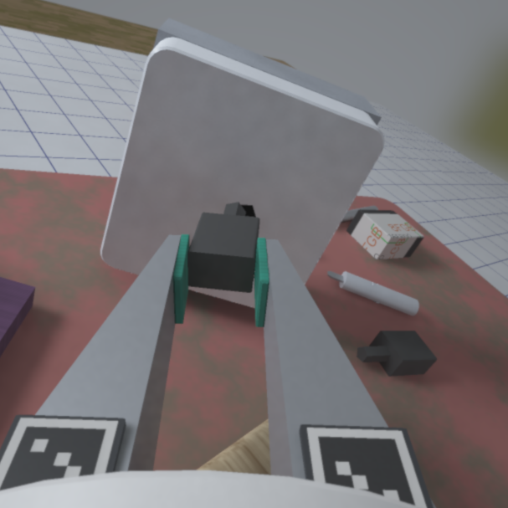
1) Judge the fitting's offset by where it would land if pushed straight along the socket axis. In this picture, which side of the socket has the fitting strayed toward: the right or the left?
It has strayed toward the left.
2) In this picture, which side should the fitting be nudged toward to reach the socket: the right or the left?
It should be nudged toward the right.
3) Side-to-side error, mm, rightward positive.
-3.7 mm
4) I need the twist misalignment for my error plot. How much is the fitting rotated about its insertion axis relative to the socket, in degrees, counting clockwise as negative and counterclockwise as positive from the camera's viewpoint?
17°
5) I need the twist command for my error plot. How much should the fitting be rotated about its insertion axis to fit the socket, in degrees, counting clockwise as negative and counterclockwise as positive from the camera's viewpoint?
-17°
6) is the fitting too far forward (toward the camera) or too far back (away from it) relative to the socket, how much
too far forward, 7.8 mm
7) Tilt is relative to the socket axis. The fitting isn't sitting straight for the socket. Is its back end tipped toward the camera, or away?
Toward
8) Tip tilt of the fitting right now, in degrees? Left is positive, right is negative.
-6°
